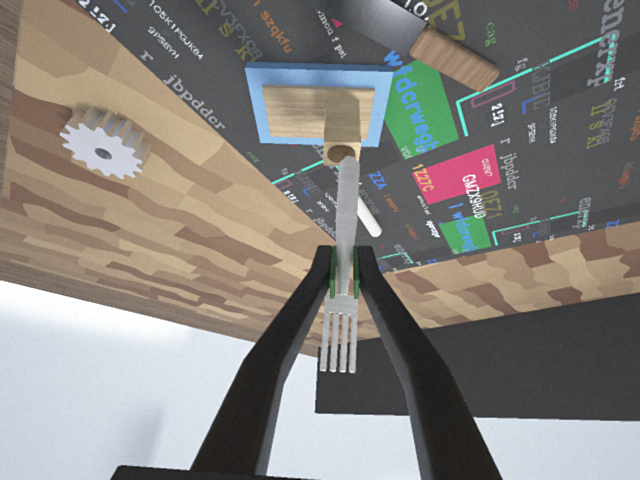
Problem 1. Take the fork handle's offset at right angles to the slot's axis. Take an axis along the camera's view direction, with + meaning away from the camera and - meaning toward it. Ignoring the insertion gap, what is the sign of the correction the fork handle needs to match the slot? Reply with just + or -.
-
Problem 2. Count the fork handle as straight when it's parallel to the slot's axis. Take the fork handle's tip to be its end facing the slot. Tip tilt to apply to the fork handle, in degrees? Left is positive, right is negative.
+3°
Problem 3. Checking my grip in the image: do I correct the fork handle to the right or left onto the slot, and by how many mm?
Left, 6 mm
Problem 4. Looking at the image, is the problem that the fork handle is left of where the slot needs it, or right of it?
It's right of it.
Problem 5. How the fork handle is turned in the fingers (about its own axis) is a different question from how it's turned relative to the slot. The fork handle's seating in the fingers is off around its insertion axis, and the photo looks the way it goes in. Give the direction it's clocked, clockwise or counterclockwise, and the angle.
clockwise, 27°
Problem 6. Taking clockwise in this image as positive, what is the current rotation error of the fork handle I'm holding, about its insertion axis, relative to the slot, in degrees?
+23°
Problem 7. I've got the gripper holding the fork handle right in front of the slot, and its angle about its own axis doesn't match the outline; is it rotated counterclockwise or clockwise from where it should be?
It's rotated 23° clockwise from where it should be.
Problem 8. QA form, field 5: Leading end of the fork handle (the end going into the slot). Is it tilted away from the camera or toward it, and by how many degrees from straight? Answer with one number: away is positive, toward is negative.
-12°
